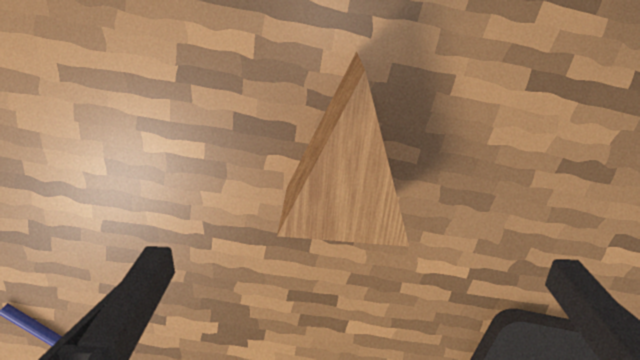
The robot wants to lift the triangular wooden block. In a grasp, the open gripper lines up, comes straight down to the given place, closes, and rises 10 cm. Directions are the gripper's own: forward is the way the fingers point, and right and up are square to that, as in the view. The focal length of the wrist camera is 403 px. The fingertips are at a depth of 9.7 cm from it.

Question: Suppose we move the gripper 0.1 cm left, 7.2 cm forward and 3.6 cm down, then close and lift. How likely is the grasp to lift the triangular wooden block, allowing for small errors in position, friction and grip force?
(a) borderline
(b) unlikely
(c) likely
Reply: b
